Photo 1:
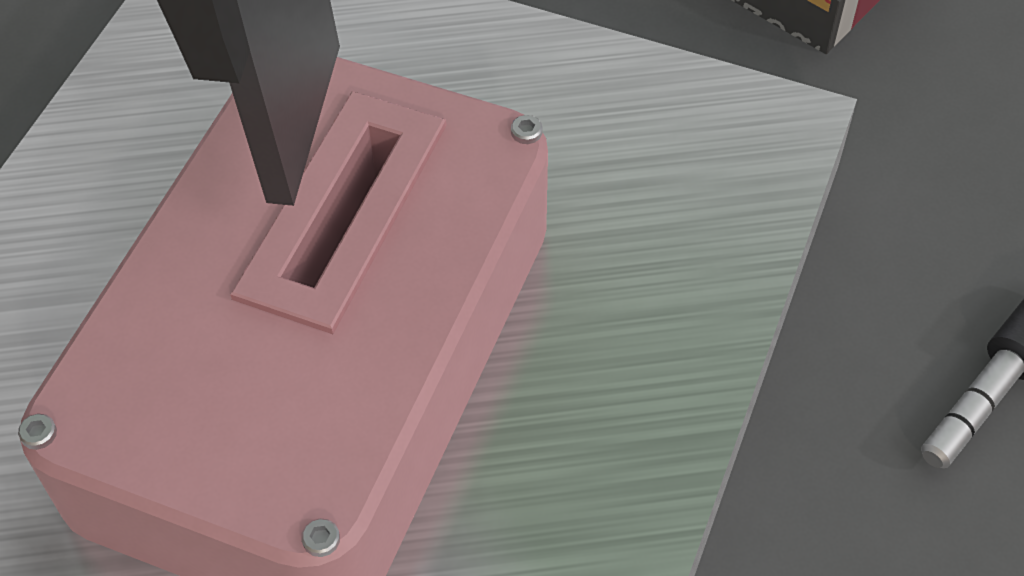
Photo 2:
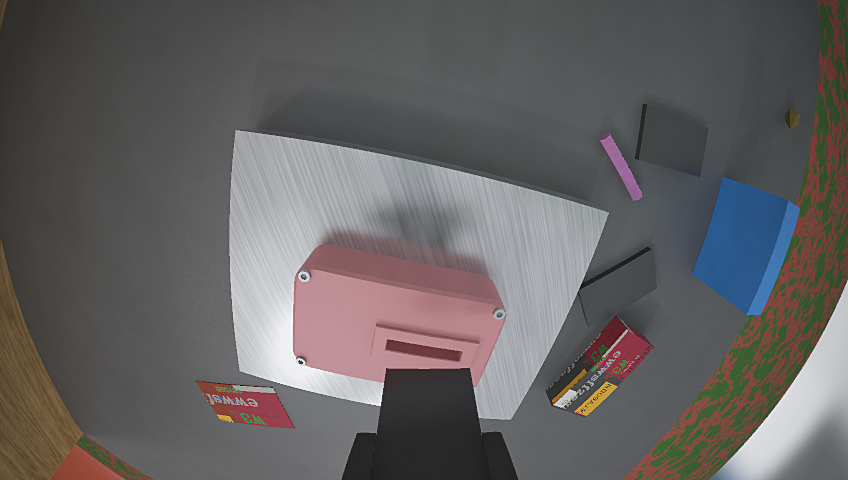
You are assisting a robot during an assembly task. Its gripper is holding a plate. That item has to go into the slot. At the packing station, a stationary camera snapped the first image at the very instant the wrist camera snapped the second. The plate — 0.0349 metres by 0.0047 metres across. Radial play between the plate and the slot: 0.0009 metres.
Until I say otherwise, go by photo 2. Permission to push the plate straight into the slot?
No. Tilt the plate's tail end 2 degrees farther from the camera, pivoting on its tip. Twist it 13 degrees clockwise, as seen from its tail end. Shift the plate 0.13 cm left and 0.47 cm farther from the camera. Then slide it straight in.
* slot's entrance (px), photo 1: (342, 202)
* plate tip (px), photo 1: (304, 122)
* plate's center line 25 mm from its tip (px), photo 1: (278, 20)
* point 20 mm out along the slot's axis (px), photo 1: (330, 130)
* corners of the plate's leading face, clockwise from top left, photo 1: (314, 45), (340, 47), (294, 206), (266, 203)
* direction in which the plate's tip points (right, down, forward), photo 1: [0.05, 0.55, 0.84]
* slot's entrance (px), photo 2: (424, 351)
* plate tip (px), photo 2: (428, 372)
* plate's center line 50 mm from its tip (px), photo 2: (429, 473)
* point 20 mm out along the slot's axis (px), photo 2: (425, 380)
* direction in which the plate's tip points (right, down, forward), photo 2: [0.00, -0.32, 0.95]
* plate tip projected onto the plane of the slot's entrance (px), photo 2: (427, 343)
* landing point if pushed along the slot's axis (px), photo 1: (317, 193)

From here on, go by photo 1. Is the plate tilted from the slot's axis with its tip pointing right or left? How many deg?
right, 2 degrees

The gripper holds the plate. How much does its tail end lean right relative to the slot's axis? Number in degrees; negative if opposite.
-2

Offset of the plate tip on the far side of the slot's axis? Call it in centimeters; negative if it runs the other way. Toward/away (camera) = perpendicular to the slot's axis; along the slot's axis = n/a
0.28

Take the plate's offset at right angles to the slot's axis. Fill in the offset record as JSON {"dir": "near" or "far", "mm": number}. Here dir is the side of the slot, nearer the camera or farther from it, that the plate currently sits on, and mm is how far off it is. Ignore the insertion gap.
{"dir": "far", "mm": 2.8}
